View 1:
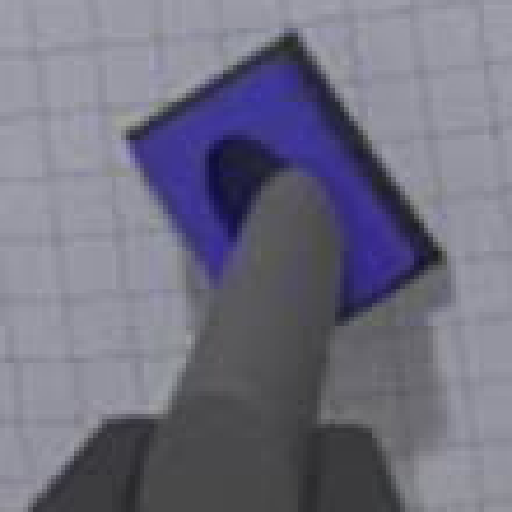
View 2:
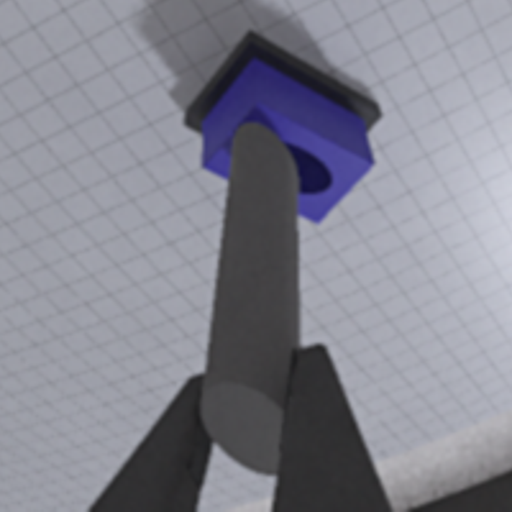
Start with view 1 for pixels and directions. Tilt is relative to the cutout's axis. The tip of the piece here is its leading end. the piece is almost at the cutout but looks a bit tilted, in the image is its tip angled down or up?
its tip is angled up.

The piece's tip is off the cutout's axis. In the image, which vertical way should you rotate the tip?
Down

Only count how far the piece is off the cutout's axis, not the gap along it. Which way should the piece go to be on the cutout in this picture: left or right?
left

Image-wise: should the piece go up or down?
Up

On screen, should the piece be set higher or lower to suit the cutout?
higher

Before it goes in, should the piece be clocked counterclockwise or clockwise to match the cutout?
counterclockwise
